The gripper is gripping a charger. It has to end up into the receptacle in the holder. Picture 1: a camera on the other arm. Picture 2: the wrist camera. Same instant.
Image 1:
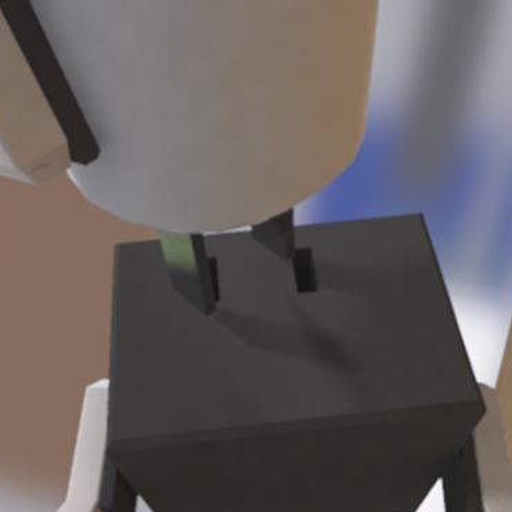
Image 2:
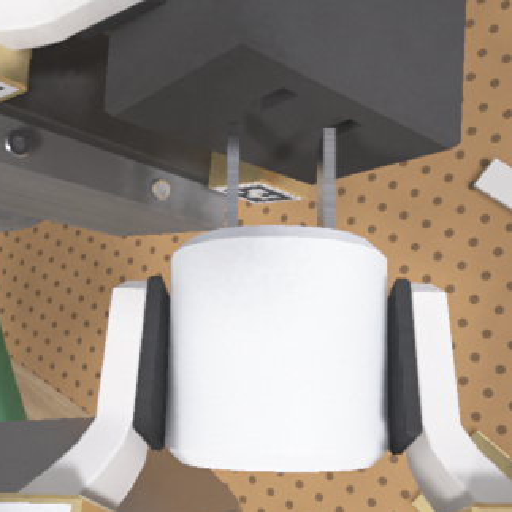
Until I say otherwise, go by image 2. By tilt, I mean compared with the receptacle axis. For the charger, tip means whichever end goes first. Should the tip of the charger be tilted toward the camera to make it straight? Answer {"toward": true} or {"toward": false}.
{"toward": true}

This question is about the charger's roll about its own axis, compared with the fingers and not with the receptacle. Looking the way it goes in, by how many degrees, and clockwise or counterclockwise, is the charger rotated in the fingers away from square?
It's rotated 5° clockwise away from square.

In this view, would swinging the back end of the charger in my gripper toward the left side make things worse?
No

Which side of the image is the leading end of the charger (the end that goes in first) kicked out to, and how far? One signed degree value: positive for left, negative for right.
3°

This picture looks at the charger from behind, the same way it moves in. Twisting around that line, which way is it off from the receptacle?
Counterclockwise.

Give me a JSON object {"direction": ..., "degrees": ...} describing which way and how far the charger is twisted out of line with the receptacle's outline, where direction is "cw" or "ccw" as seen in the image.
{"direction": "ccw", "degrees": 38}

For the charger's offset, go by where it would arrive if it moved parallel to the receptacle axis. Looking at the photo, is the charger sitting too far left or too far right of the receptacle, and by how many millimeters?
Too far left, 3.3 mm

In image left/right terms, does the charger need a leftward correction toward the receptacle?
No

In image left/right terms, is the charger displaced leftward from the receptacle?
Yes
